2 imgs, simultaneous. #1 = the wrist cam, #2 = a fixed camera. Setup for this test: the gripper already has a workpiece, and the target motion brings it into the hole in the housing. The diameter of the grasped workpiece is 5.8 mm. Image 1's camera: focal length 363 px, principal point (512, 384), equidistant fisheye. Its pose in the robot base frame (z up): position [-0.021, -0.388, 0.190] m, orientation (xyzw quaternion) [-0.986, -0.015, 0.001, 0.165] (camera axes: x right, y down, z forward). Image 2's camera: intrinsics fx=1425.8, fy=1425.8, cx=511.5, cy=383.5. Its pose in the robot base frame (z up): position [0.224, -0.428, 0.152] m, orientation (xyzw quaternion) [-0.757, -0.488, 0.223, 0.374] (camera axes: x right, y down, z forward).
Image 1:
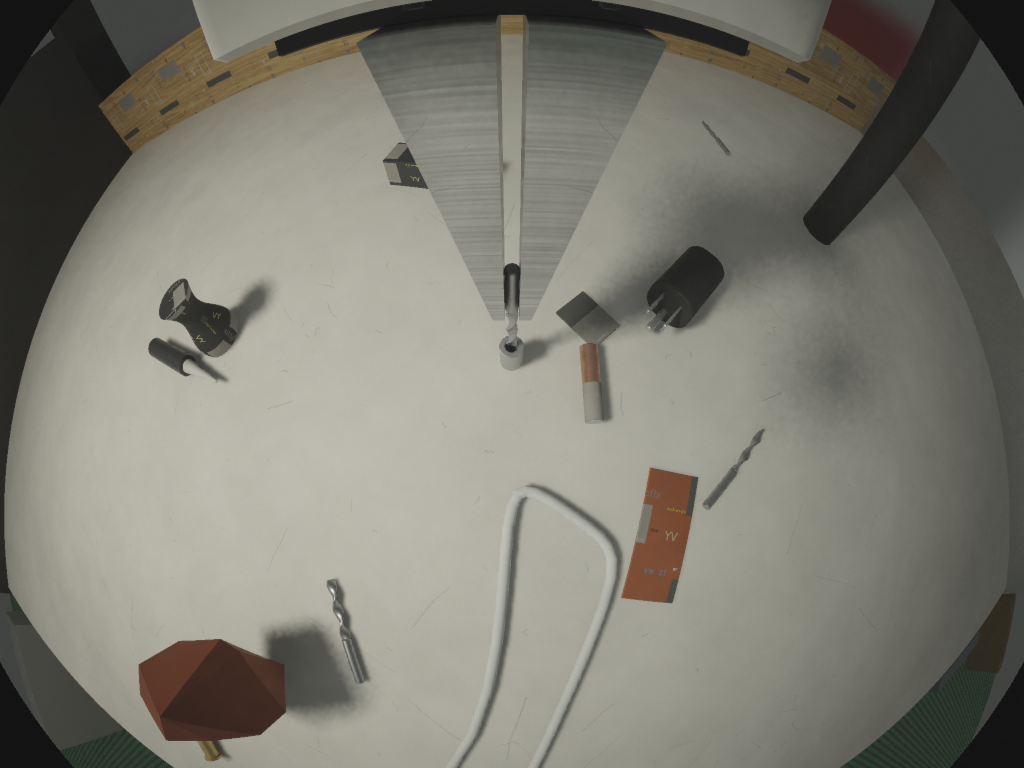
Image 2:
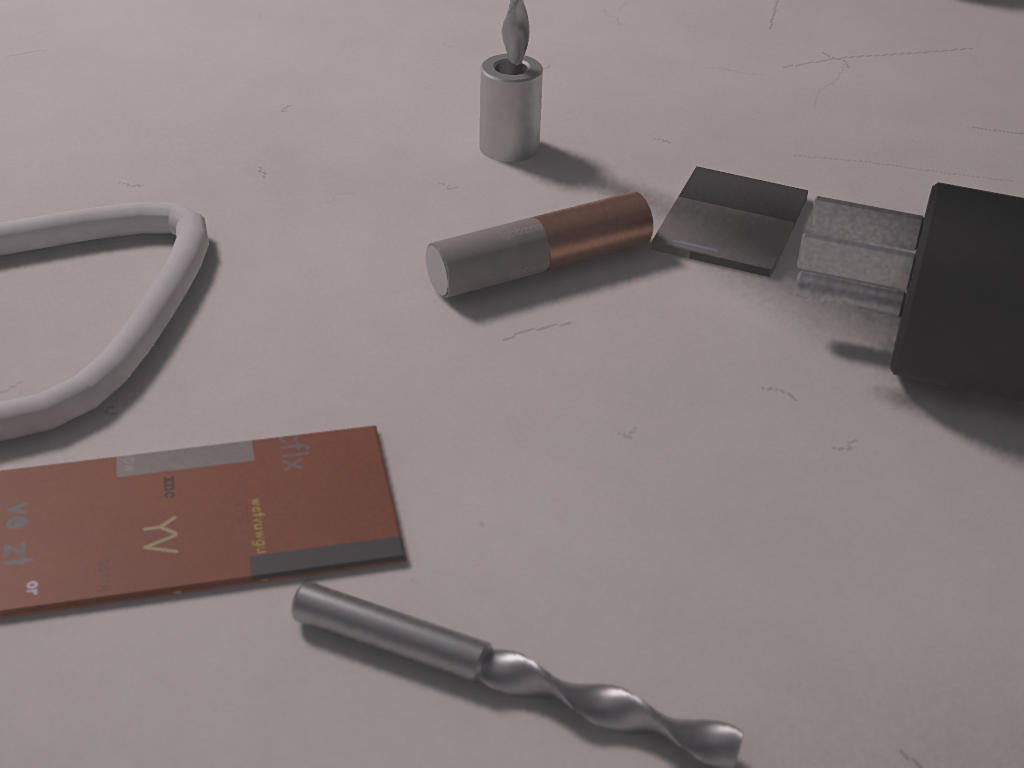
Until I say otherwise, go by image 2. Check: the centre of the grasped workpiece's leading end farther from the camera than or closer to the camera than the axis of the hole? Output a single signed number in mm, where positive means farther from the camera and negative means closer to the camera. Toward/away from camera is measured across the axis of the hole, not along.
0.3

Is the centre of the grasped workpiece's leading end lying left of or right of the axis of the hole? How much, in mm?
0.6 mm right

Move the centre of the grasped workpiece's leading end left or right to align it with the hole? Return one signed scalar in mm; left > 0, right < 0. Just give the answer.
0.6
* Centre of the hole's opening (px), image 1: (511, 346)
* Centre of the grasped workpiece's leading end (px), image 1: (511, 343)
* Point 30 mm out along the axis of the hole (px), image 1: (511, 317)
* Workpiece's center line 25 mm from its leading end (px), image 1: (511, 320)
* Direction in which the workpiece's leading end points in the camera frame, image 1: [0.00, 0.32, 0.95]
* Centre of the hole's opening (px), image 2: (511, 66)
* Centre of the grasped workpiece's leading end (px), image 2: (514, 58)
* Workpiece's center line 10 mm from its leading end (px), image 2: (516, 13)
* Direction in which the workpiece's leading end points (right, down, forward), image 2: [-0.03, 0.78, 0.62]
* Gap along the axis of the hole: 1.6 mm
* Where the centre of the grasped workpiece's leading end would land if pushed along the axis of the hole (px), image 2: (514, 65)
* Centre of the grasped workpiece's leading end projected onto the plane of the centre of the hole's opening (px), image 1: (511, 344)

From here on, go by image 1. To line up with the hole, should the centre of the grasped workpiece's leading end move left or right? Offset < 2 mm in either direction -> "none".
none
